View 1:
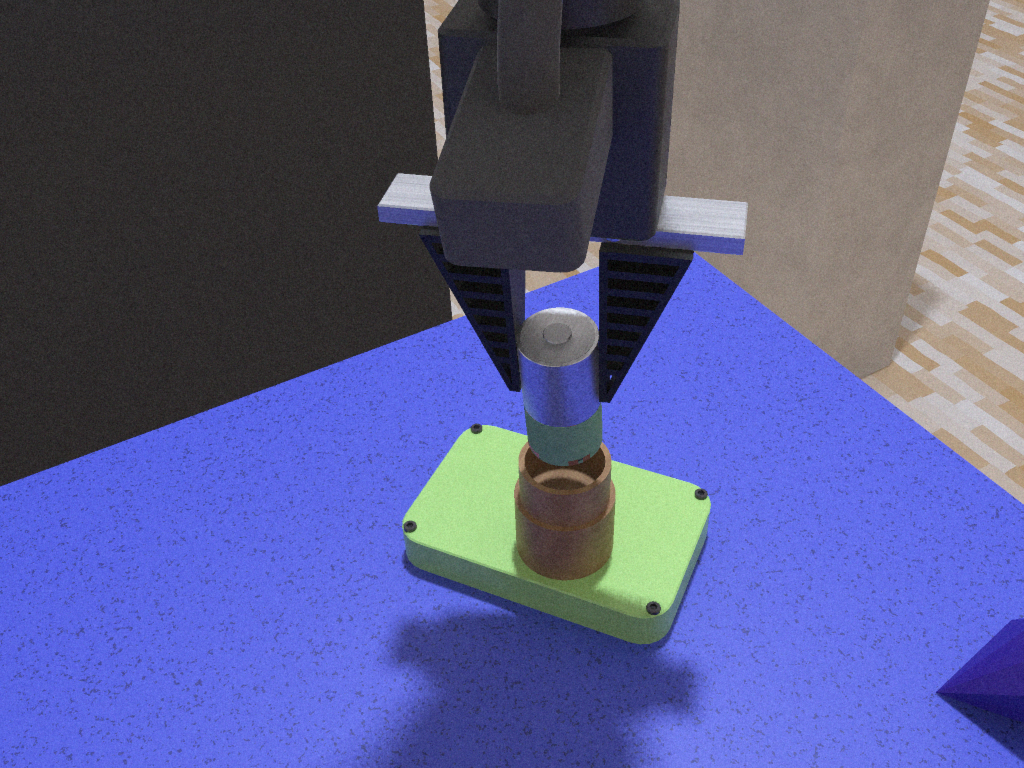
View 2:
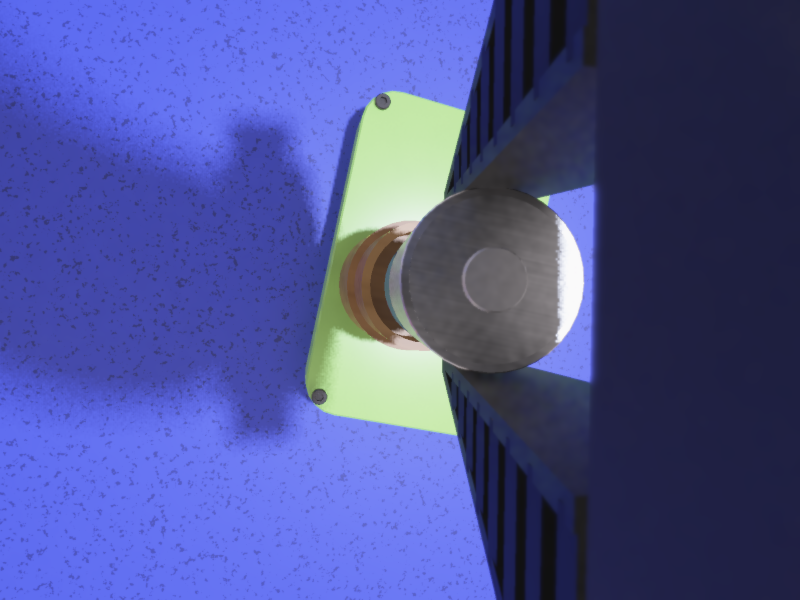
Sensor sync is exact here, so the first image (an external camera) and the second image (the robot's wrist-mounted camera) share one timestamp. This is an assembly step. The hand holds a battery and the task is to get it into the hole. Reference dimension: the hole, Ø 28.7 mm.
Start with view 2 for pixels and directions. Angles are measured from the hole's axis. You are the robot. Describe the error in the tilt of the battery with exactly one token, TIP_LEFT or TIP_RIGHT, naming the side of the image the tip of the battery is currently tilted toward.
TIP_RIGHT
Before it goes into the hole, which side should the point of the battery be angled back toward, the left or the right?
It should be angled back toward the left.
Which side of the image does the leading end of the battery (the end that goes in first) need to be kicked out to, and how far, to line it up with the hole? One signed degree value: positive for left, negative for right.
7°
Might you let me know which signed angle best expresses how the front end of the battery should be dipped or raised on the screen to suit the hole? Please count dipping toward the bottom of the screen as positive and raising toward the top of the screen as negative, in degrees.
-2°
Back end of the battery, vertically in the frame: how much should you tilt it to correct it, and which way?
2°, down
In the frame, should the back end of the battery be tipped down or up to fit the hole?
down
